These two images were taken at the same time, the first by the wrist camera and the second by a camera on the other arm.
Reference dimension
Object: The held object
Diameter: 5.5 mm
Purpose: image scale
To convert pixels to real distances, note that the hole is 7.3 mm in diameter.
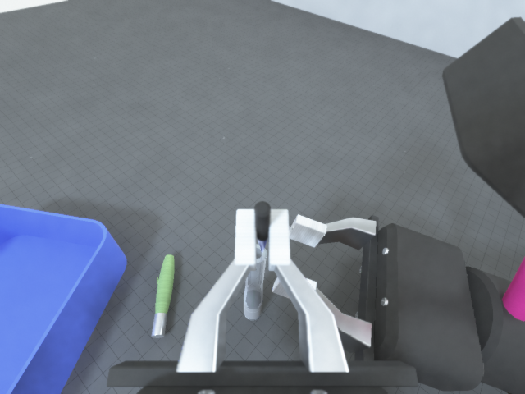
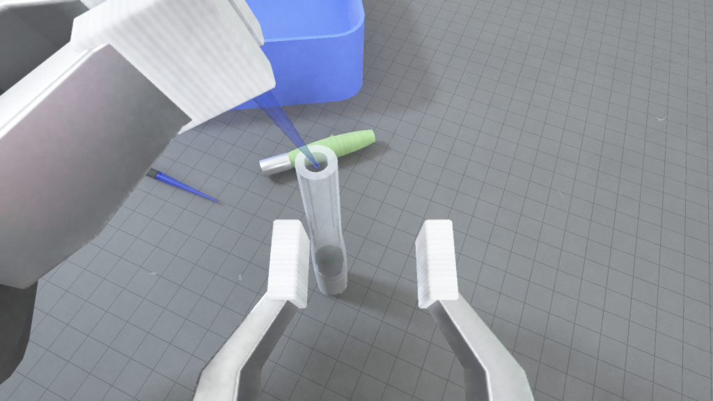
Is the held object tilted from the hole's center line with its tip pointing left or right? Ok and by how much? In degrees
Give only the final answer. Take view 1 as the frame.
right, 1°

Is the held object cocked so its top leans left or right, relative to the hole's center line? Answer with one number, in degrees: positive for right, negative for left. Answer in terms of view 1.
-1

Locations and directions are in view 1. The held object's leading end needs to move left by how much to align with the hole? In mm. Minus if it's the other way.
+3.5

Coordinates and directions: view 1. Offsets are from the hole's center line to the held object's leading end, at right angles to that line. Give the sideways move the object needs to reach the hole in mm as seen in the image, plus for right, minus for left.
-3.5 mm

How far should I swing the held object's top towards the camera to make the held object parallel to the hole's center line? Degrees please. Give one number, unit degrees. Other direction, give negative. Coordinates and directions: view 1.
-19

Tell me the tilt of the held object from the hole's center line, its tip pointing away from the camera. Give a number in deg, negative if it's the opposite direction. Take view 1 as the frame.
+19
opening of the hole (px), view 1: (256,253)
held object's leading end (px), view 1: (262,251)
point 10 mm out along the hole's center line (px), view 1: (257,244)
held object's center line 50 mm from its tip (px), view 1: (262,231)
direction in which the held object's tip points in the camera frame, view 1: [0.00, 0.36, 0.93]
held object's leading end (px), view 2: (317,166)
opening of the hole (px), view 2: (316,161)
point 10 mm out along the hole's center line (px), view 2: (313,140)
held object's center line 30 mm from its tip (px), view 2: (263,97)
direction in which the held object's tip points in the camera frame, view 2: [0.30, 0.43, 0.85]
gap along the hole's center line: 2.5 mm
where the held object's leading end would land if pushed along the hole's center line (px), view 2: (318,171)
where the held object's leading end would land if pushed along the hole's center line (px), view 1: (262,253)

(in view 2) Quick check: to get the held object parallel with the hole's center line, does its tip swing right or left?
left

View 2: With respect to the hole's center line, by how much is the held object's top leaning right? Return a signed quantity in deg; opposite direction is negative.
-19
